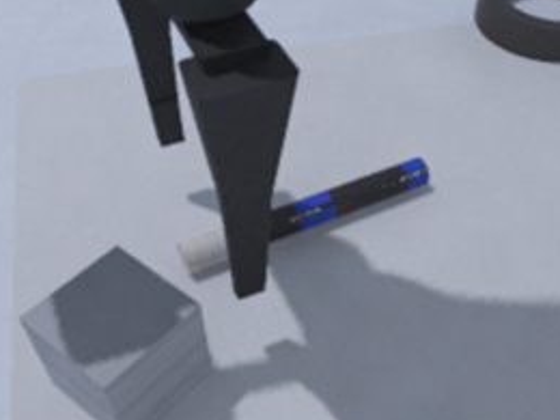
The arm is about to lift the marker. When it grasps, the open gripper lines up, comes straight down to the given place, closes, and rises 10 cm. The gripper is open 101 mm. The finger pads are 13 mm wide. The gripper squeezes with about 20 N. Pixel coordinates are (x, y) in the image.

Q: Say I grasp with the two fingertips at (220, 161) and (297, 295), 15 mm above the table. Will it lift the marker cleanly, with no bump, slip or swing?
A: No
